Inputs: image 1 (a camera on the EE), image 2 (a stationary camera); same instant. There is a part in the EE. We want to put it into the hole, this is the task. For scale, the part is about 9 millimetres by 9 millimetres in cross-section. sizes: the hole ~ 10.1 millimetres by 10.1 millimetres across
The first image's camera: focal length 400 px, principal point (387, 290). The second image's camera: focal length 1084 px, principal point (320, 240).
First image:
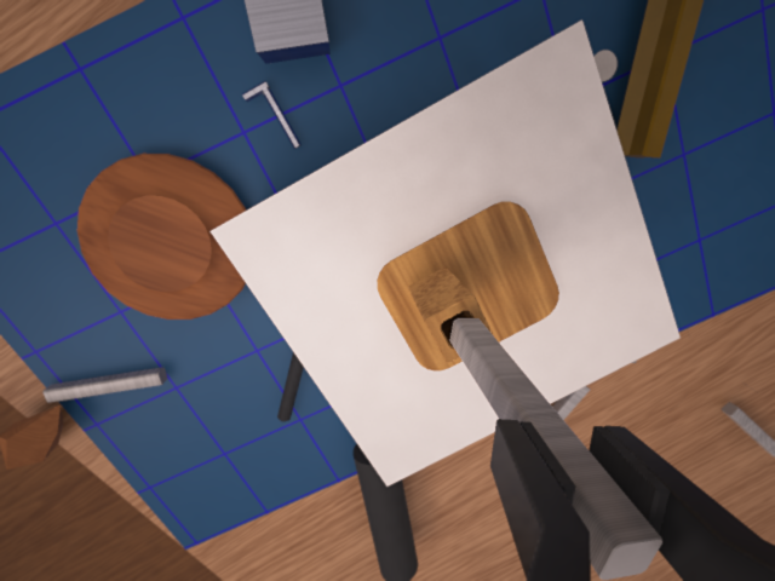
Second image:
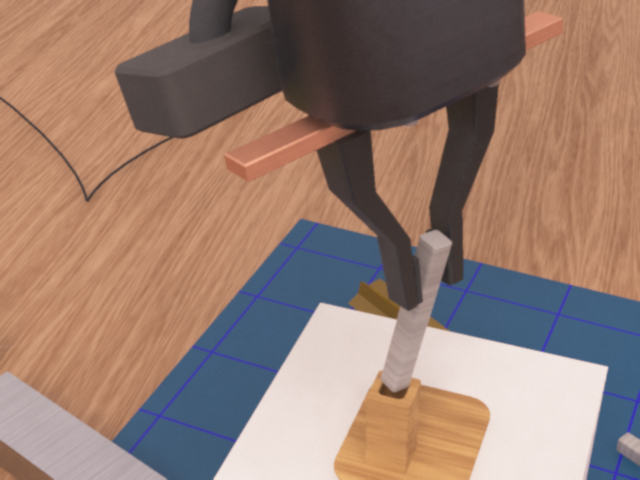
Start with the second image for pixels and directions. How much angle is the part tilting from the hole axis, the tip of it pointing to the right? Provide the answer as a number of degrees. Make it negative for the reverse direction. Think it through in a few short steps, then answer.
Tip at (394, 382)
50 mm back along its center line: (423, 281)
If it were straight, that would be at (399, 277)
The difference has a component of 24.1 px to the right
At about 2.8 px/mm, that's 24.1 / 2.8 = 8.6 mm
Its back end leans asin(8.6 / 50) = 10° that way, so its tip points to the left
Final answer: -10

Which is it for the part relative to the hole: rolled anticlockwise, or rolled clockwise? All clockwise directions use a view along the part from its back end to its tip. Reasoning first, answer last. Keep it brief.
Across its tip, its midline runs from (387, 374) to (402, 389)
Matched to the hole, that would run from (383, 378) to (405, 386)
So it's rolled about 33° clockwise
Final answer: Clockwise

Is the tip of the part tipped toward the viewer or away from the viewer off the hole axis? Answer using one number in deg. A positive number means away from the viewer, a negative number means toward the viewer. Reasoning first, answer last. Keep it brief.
If it were straight, the part would be seen about 48° from end-on
It's seen about 48° from end-on
Its back end leans 48 - 48 = 0°
Final answer: 0

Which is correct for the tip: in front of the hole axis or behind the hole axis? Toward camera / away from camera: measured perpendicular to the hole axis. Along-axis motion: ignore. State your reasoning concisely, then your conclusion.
The second image: tip at (394, 382), hole at (394, 387)
The first image: tip at (465, 330), hole at (460, 330)
Let g be the gap along the axis, d the offset away from the second image's camera, and s the offset to the right in the second image
s ≈ 0.1 mm
In the second image it looks 2.2 mm out along the axis: 0.74 g + 0.67 d = 2.2
In the first image it looks 1.1 mm across the axis (right is positive): 0.99 d + 0.15 s = 1.1
Solving: g = 2.0 mm, d = 1.1 mm
Final answer: Behind
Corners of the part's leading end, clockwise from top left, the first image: (453, 318), (481, 317), (475, 342), (448, 343)
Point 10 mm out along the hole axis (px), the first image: (469, 343)
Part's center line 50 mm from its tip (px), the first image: (559, 460)
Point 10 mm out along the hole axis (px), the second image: (395, 368)
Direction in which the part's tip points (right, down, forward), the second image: [-0.17, 0.80, 0.58]
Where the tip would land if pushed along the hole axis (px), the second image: (394, 386)
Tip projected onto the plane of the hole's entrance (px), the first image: (463, 328)

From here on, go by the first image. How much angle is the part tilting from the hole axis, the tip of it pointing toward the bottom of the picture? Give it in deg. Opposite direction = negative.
-8

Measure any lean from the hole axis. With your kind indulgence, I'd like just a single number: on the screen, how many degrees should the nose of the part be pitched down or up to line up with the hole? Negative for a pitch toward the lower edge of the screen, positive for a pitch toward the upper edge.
-8°

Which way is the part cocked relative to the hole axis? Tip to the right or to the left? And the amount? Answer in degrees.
Left, 6 degrees

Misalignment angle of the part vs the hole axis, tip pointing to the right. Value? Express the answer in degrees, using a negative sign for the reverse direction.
-6
